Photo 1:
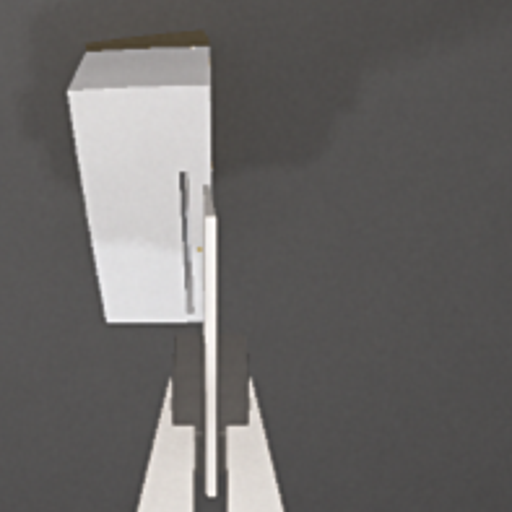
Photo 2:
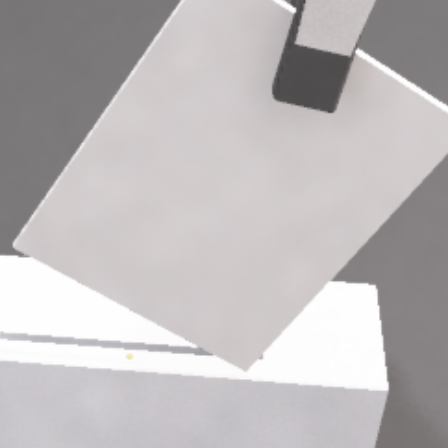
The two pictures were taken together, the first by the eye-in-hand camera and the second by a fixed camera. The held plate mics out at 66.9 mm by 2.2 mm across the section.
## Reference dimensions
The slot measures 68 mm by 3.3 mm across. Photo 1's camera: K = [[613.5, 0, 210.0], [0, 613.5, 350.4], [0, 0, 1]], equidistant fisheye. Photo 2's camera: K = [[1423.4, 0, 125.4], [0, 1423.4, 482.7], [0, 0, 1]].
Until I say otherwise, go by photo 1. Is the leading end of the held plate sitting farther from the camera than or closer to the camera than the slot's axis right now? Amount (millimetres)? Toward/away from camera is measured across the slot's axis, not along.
closer, 0.3 mm
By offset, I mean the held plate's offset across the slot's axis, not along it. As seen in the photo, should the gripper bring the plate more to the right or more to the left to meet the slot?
It should bring it more to the left.
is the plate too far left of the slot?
no
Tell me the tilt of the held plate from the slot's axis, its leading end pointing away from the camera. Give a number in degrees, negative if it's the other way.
28
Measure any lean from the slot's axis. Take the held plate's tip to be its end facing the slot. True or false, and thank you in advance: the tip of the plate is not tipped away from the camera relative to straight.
False
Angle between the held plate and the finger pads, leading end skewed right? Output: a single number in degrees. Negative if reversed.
-1
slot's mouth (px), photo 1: (187, 249)
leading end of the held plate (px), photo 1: (206, 279)
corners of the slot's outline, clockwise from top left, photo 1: (178, 171), (188, 171), (194, 313), (186, 313)
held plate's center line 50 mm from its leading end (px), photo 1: (208, 322)
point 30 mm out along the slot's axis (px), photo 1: (185, 305)
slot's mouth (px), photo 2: (130, 345)
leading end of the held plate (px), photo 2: (132, 309)
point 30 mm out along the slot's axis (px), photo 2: (137, 248)
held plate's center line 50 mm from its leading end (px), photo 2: (251, 162)
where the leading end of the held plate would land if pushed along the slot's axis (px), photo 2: (128, 363)
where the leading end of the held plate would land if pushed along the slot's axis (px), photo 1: (206, 249)
